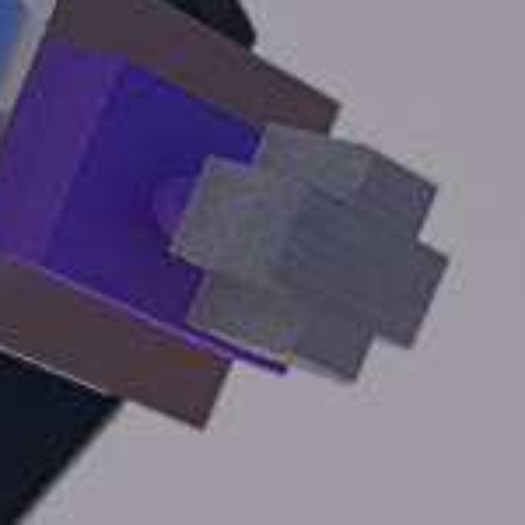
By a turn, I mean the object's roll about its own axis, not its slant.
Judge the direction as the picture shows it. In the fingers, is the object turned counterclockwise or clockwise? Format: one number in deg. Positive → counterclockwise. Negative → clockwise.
27.5
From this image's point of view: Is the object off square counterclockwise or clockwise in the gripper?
Counterclockwise
